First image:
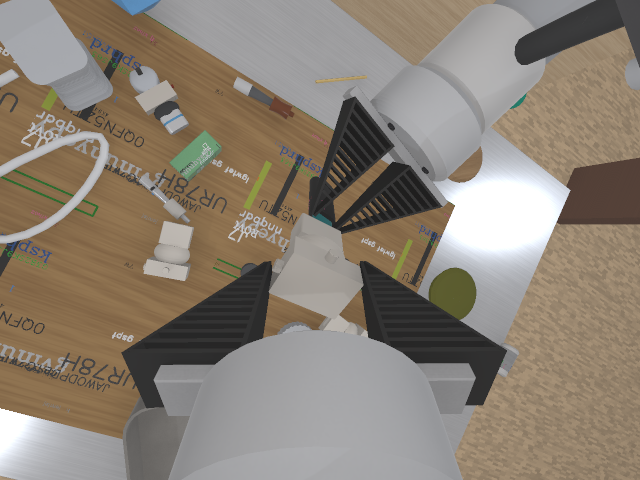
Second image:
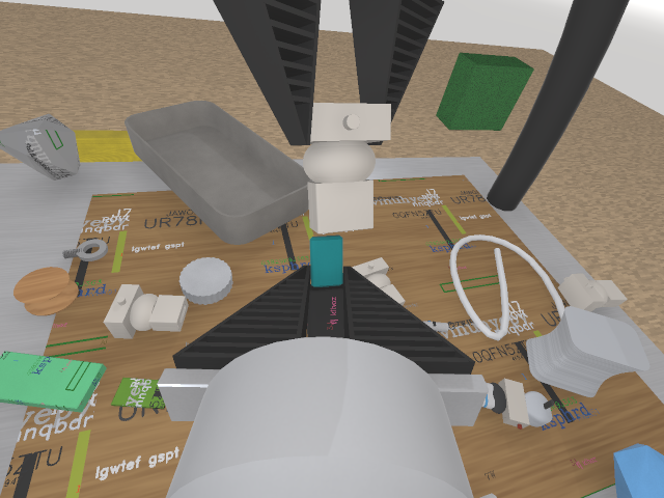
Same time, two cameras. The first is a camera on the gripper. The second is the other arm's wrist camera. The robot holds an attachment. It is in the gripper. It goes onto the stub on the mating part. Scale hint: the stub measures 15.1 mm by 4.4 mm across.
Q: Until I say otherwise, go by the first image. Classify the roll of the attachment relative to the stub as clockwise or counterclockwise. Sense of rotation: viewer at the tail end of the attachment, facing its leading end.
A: Counterclockwise
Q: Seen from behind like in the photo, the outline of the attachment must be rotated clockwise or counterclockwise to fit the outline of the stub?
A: clockwise
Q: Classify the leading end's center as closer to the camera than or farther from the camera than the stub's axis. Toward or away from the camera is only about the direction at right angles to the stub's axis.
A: Closer
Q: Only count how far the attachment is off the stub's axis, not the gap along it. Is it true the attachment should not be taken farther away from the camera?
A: No
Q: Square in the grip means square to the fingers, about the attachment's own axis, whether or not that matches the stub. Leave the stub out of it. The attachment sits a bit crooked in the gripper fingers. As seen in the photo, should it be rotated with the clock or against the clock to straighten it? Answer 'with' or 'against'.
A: against
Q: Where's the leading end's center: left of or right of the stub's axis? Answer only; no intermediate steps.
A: Left
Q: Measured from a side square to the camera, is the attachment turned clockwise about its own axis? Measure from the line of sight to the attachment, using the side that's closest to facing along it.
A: Yes
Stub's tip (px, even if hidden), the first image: (322, 236)
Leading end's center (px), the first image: (316, 231)
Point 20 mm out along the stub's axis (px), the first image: (323, 255)
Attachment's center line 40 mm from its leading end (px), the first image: (315, 275)
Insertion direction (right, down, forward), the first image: [-0.01, -0.51, 0.86]
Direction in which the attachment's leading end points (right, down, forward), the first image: [0.00, -0.54, 0.84]
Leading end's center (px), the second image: (341, 228)
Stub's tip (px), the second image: (326, 236)
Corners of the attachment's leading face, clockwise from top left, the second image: (309, 227), (361, 222), (374, 228), (318, 234)
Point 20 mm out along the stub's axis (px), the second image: (325, 191)
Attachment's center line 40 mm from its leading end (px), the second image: (338, 132)
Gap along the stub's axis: 4 mm
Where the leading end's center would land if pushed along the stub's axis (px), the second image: (341, 236)
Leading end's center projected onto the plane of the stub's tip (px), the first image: (316, 228)
